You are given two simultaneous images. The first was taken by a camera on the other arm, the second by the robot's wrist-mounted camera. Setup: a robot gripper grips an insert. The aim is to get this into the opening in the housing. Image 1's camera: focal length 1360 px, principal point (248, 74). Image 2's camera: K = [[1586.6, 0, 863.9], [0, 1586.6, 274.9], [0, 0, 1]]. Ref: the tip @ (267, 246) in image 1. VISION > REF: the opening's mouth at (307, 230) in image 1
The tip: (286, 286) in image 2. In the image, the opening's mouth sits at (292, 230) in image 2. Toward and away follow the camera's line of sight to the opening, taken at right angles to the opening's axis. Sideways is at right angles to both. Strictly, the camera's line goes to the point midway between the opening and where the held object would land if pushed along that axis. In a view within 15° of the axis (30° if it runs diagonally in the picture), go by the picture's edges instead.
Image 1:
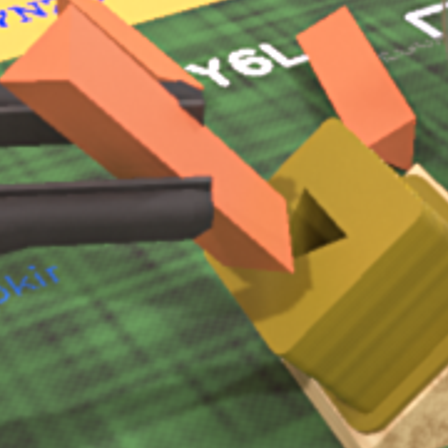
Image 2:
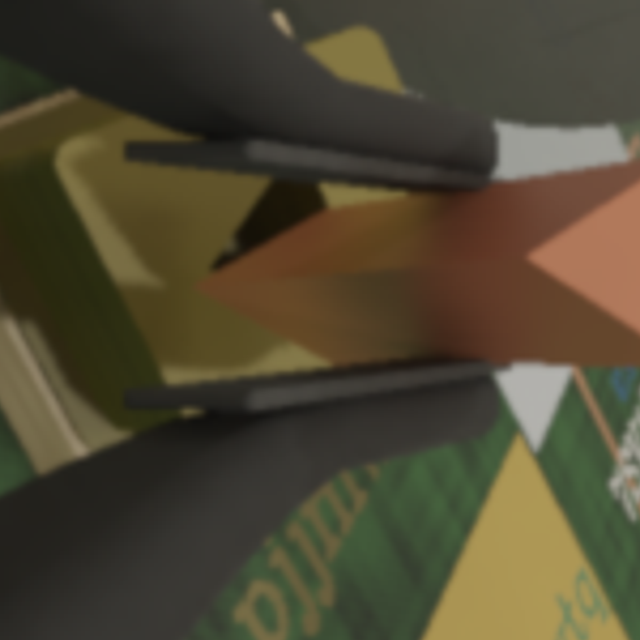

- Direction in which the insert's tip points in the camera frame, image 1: [0.56, 0.55, 0.62]
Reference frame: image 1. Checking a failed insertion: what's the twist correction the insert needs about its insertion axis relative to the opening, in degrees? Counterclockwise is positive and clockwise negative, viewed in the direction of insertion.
26°
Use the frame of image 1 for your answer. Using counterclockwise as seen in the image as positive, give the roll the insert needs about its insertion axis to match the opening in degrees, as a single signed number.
26
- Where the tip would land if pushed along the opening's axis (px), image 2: (255, 287)
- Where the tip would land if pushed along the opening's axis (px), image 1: (292, 266)
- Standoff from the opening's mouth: 0.50 cm
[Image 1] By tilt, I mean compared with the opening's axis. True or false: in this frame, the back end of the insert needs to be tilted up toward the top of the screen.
False
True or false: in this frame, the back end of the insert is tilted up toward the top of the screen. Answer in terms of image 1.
True
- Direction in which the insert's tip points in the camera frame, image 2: [-0.69, 0.04, 0.72]
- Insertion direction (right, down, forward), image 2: [-0.67, 0.02, 0.74]
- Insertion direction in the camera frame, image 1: [0.58, 0.52, 0.62]
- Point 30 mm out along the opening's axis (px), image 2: (523, 207)
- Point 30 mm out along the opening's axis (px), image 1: (140, 93)
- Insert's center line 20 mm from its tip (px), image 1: (158, 151)
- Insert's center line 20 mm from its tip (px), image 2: (445, 273)
